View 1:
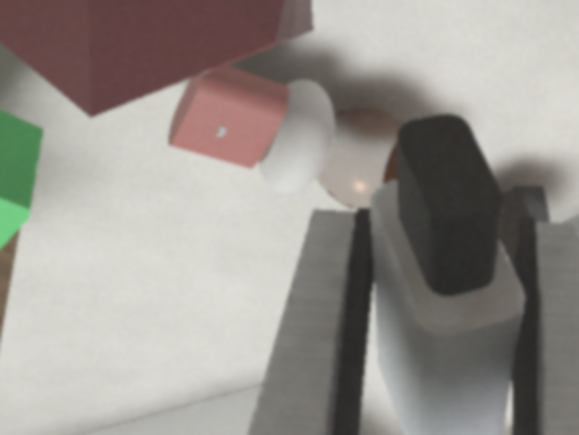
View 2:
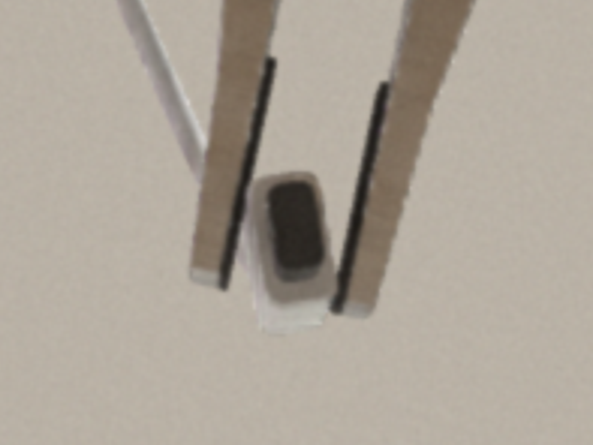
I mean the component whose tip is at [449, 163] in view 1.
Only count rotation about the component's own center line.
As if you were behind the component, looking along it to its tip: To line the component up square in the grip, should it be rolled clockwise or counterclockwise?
counterclockwise
